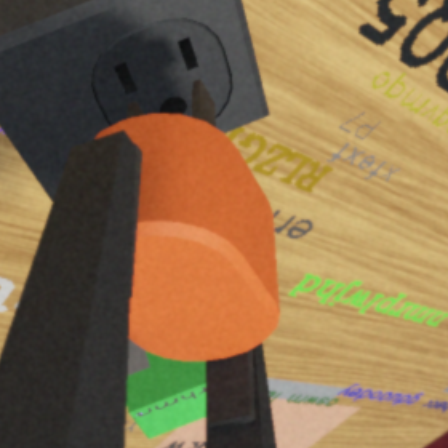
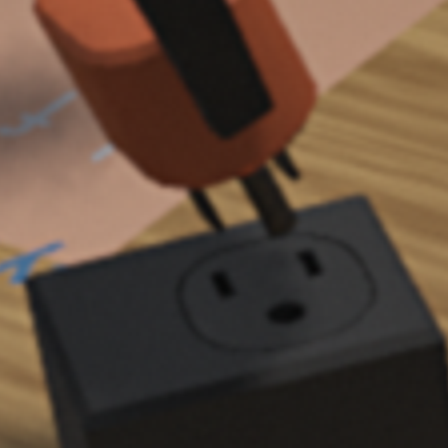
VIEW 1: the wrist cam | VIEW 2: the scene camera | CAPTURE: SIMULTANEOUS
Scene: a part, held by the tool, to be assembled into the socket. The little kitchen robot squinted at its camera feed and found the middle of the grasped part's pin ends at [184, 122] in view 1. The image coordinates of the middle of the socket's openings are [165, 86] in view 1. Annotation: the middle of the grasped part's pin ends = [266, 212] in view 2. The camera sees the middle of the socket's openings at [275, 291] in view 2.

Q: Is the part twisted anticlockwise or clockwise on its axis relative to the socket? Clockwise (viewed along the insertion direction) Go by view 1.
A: Anticlockwise

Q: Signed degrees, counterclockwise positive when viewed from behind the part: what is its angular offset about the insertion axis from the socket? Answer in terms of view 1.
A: +10.5

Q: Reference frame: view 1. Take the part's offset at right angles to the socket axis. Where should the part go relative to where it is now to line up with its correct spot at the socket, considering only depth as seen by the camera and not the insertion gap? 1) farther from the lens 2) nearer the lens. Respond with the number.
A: 1

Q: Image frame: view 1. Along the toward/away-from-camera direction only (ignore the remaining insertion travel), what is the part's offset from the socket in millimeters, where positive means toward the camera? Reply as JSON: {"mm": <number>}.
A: {"mm": 1}

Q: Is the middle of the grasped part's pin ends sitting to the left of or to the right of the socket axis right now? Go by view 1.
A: Right

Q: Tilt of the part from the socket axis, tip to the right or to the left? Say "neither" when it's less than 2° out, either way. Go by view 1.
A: Right
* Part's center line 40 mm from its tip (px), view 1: [179, 304]
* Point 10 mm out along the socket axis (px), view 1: [178, 119]
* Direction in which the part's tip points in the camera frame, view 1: [-0.04, -0.82, 0.57]
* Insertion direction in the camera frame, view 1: [-0.33, -0.77, 0.55]
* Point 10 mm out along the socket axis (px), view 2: [265, 231]
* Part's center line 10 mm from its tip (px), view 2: [235, 156]
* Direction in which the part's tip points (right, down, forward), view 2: [0.34, 0.69, 0.64]
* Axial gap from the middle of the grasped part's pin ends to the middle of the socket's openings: 12 mm
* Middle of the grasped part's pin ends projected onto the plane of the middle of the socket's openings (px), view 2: [279, 286]
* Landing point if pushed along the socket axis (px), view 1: [167, 81]
